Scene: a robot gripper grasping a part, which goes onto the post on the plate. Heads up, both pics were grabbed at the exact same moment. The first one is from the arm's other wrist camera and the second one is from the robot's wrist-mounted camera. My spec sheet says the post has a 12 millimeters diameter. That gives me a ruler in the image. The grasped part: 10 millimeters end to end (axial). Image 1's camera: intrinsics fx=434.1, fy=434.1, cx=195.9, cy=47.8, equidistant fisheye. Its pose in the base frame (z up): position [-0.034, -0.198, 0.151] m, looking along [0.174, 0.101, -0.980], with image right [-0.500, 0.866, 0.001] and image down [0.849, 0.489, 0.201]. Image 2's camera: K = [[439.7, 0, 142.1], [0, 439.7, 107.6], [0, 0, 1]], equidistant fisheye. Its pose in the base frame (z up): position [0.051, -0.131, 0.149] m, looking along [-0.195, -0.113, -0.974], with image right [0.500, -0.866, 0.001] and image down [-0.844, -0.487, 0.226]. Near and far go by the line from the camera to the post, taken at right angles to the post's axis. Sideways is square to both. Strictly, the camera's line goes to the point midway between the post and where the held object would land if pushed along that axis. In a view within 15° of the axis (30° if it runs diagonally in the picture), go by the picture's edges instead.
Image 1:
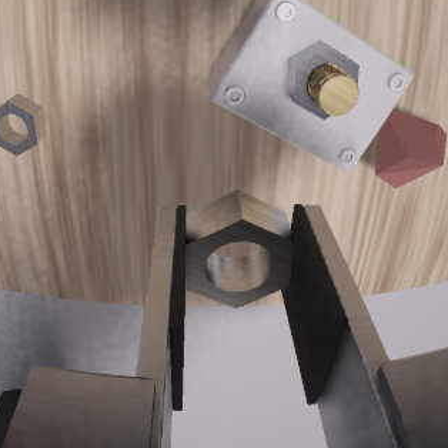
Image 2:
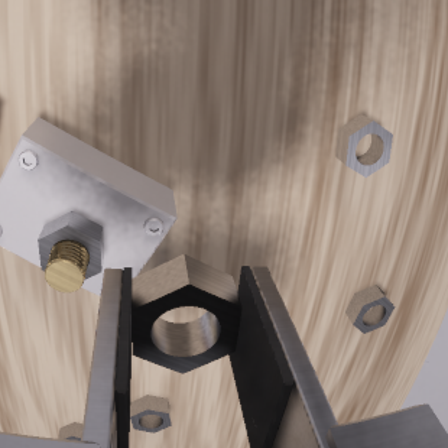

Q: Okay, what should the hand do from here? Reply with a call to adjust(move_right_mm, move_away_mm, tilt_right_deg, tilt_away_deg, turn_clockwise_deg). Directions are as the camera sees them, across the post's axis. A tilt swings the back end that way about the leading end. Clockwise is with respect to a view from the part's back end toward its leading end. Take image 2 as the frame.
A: adjust(-27.7, 21.5, 0, 1, 0)
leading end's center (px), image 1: (235, 234)
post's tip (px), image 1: (339, 96)
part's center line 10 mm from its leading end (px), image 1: (239, 267)
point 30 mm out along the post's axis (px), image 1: (384, 141)
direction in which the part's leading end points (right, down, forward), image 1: [0.00, -0.22, 0.98]
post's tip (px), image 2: (64, 277)
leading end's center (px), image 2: (181, 299)
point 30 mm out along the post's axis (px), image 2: (44, 349)
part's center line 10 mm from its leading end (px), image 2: (185, 332)
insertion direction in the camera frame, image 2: [0.00, -0.23, 0.97]
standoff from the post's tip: 33.1 mm
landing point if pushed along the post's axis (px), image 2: (171, 222)
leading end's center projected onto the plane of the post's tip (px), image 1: (225, 162)
